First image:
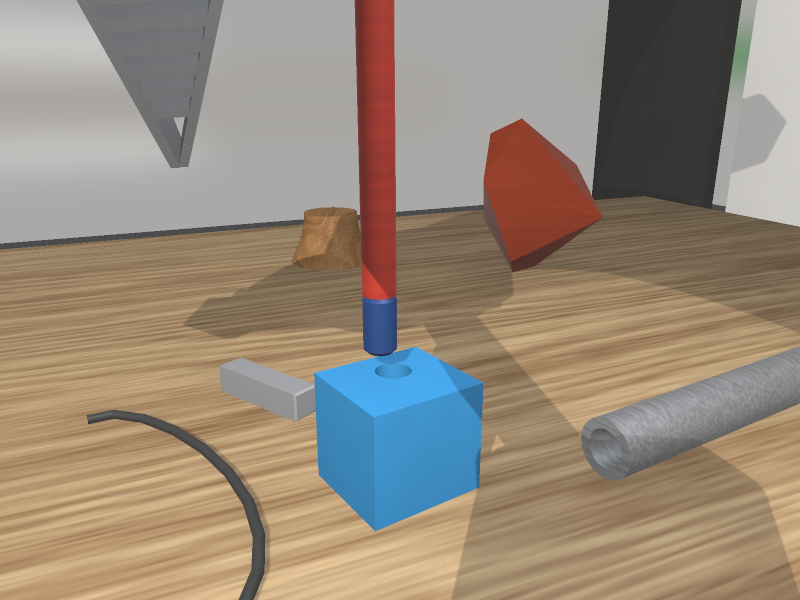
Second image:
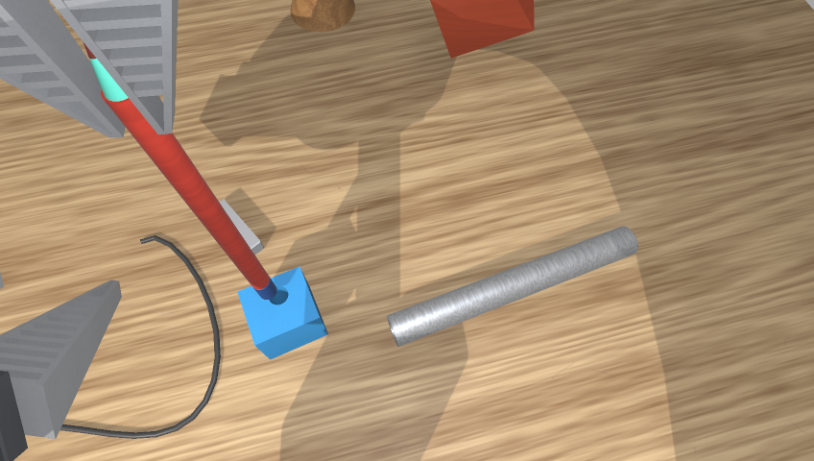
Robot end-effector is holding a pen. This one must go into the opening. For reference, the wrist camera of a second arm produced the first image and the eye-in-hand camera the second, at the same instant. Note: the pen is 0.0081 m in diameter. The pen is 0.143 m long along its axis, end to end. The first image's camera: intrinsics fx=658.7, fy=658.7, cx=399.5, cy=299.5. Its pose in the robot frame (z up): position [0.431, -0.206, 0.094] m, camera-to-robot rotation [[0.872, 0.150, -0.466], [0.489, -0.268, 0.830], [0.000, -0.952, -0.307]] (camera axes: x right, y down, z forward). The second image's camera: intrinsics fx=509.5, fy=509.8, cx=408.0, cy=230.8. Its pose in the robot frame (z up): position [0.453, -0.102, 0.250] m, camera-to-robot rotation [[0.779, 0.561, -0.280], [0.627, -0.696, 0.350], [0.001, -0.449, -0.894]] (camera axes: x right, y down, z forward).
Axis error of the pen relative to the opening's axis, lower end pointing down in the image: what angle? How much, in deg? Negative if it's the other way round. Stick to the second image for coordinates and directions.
0
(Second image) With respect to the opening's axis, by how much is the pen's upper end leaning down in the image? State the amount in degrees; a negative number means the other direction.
0
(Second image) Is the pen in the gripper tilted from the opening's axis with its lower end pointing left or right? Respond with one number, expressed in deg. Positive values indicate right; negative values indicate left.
0
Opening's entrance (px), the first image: [393, 370]
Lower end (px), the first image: [380, 351]
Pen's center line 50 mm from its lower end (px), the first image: [376, 137]
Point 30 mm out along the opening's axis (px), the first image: [392, 250]
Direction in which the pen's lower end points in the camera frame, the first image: [0.01, 0.95, 0.31]
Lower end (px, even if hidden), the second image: [268, 291]
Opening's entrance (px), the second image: [278, 295]
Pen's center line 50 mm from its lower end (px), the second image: [233, 244]
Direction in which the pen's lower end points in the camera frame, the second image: [0.01, 0.45, 0.89]
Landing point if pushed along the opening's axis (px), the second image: [271, 295]
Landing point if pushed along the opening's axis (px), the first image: [380, 371]
